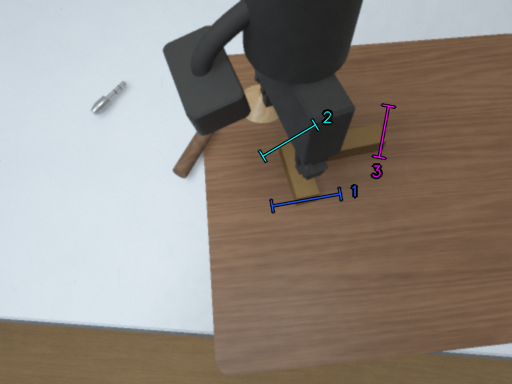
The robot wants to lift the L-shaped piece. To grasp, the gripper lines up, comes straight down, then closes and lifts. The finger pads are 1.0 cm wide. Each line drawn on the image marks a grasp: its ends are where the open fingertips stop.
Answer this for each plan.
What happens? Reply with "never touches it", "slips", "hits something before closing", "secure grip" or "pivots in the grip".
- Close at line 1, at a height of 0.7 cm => secure grip
